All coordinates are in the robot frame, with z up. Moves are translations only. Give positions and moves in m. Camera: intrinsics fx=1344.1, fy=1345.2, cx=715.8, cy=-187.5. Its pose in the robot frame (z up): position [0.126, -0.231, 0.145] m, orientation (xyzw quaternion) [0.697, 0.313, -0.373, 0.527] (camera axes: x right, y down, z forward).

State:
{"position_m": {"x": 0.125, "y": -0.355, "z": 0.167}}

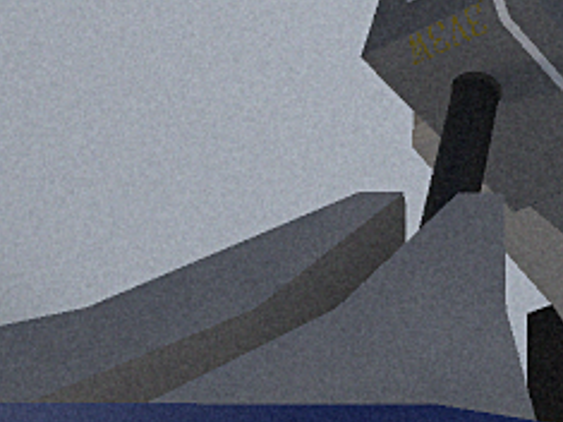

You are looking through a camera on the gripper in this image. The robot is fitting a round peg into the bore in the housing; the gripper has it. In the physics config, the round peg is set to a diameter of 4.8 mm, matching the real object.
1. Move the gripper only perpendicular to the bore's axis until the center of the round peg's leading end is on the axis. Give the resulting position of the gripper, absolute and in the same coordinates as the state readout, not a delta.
{"x": 0.125, "y": -0.355, "z": 0.167}
